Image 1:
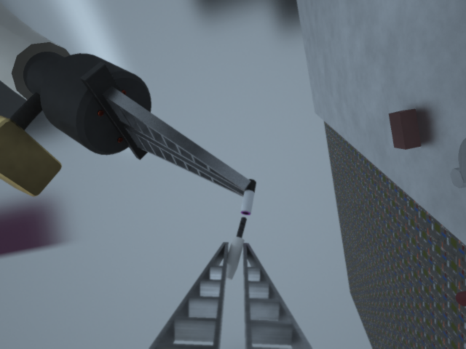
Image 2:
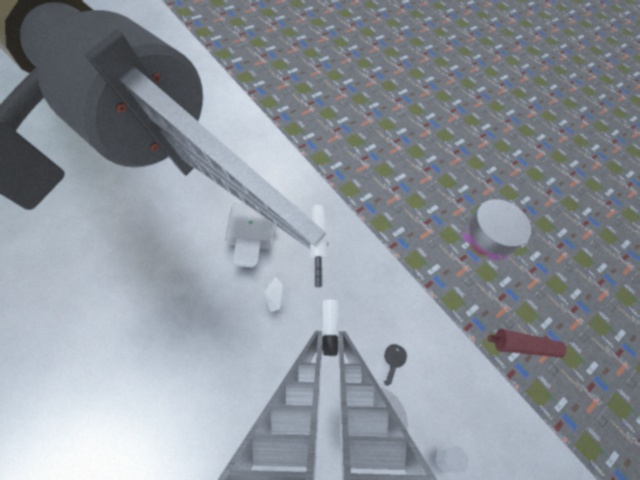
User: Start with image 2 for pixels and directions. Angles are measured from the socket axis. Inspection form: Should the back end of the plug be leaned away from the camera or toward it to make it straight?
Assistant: The back end should be leaned 4° away from the camera.
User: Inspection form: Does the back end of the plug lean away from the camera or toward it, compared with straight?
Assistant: The back end leans 4° toward the camera.
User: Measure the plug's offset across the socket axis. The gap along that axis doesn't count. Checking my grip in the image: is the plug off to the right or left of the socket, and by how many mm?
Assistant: Left, 5.7 mm
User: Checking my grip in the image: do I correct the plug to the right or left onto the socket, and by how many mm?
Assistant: Right, 5.7 mm
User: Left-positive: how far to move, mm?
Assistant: -5.7 mm
